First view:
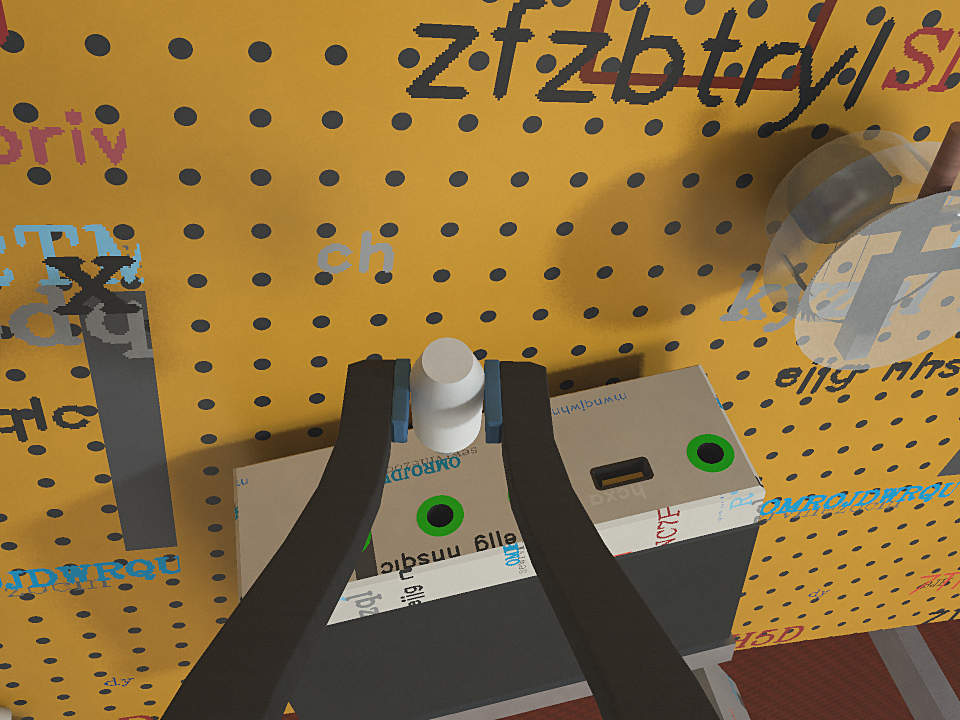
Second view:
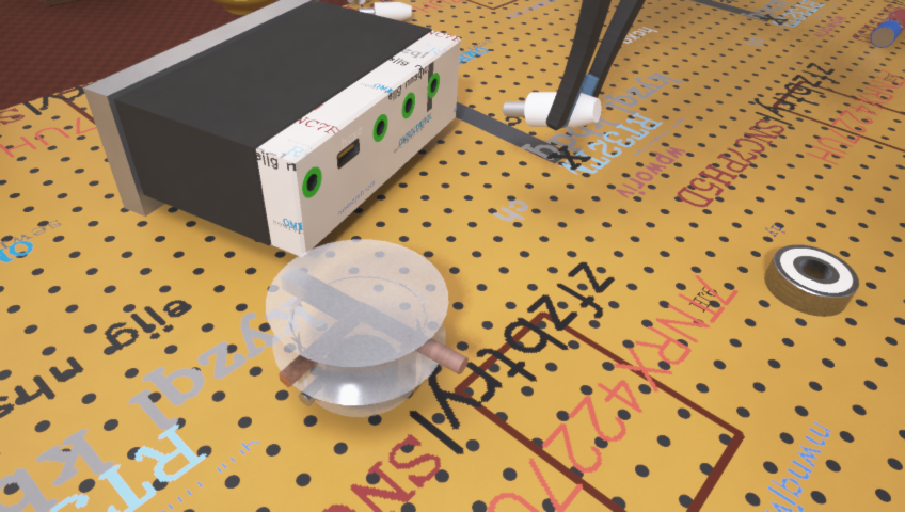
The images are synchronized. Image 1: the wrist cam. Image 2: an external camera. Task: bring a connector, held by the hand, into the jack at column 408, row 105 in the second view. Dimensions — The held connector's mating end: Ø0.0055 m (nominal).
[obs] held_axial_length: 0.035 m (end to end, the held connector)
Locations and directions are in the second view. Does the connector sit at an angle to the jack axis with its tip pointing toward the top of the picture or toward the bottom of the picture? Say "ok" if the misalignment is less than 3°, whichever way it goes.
Down
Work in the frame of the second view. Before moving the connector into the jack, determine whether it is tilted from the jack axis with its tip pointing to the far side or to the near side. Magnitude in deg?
11° to the far side
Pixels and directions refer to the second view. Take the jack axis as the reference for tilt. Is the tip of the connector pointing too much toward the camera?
No
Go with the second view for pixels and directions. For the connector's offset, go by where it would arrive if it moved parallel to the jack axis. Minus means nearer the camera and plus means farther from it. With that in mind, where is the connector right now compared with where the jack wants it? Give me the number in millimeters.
-9.4 mm
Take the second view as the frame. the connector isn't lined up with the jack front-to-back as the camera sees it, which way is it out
forward, toward the camera
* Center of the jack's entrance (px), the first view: (440, 515)
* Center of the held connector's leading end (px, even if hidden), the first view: (446, 443)
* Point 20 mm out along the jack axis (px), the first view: (429, 465)
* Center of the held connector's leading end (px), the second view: (504, 109)
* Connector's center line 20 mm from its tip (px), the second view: (555, 109)
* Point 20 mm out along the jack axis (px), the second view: (452, 118)
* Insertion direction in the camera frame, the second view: [-0.89, -0.33, 0.32]
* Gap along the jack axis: 42.5 mm
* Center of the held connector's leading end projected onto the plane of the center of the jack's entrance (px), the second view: (403, 81)
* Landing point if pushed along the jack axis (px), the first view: (467, 557)
